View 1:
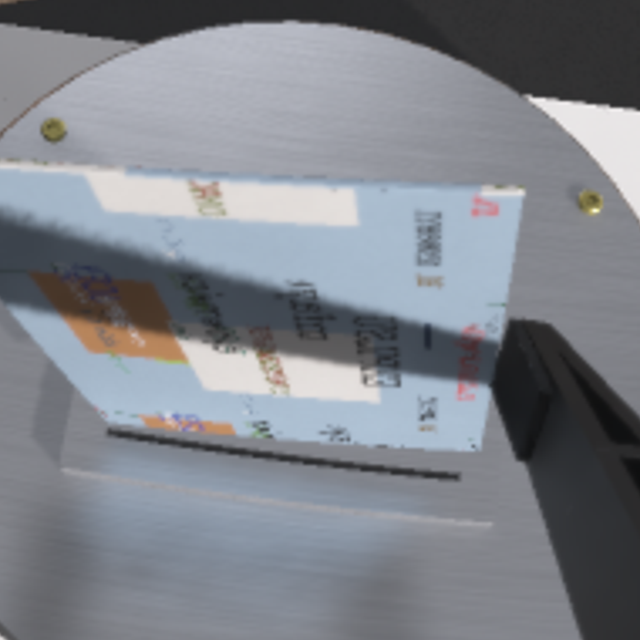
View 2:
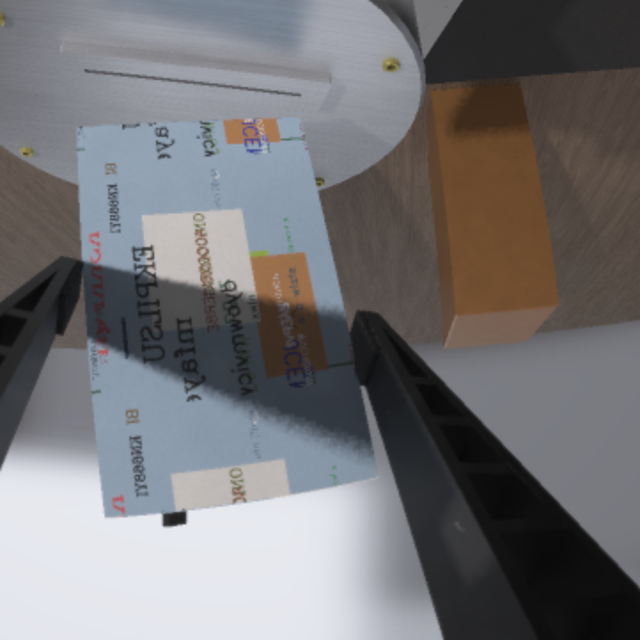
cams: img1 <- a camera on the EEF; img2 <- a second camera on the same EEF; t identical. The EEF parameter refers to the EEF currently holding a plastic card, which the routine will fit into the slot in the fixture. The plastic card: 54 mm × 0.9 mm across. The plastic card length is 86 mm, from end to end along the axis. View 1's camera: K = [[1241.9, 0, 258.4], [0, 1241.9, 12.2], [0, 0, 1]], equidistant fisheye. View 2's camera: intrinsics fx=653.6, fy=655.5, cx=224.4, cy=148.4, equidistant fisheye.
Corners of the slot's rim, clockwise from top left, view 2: [88, 69], [297, 93], [296, 96], [89, 72]
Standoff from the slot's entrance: 0.0113 m

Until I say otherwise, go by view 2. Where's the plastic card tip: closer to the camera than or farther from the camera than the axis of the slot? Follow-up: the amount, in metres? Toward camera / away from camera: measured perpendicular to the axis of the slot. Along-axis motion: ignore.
0.0000 m
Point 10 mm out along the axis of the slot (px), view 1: [289, 439]
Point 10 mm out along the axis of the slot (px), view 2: [191, 117]
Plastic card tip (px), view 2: [190, 121]
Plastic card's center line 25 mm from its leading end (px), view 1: [270, 388]
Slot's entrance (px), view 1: [284, 457]
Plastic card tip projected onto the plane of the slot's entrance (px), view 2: [193, 82]
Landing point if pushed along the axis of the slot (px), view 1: [284, 457]

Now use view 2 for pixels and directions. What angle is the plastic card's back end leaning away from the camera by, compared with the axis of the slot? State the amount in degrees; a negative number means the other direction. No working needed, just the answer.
-3

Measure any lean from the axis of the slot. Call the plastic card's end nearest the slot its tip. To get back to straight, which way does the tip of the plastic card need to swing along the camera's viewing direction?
Toward the camera
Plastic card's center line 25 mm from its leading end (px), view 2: [204, 217]

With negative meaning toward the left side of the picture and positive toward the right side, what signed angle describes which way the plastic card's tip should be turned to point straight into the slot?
+10°

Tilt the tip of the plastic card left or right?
Right
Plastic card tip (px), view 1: [290, 437]
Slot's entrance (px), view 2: [193, 82]

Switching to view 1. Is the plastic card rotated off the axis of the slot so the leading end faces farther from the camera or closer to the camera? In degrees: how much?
5° farther

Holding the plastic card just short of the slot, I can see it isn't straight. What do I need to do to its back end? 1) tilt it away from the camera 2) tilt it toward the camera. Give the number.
1
